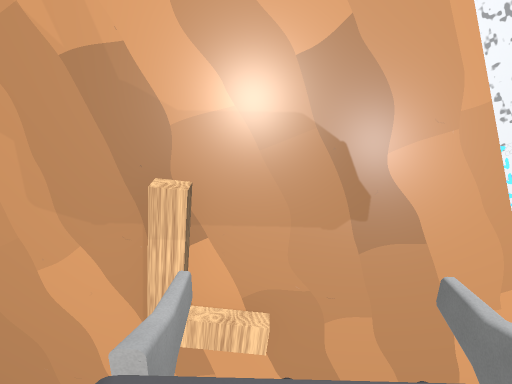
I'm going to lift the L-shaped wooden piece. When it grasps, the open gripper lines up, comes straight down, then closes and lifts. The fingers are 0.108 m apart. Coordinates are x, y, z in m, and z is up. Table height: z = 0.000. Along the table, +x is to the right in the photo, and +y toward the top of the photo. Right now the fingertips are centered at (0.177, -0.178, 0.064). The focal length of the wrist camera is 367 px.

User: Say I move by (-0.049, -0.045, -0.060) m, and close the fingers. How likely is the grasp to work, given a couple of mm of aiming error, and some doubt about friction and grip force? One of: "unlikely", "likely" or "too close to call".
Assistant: likely

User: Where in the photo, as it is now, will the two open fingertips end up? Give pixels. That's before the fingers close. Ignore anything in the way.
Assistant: (137, 289) and (306, 292)

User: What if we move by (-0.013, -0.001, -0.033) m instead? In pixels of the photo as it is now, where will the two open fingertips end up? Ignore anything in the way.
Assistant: (179, 249) and (385, 254)

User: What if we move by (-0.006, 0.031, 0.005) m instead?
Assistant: (168, 226) and (442, 231)

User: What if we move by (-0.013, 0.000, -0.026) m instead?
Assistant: (175, 255) and (389, 260)

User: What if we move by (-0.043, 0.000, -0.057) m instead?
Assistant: (136, 227) and (320, 231)
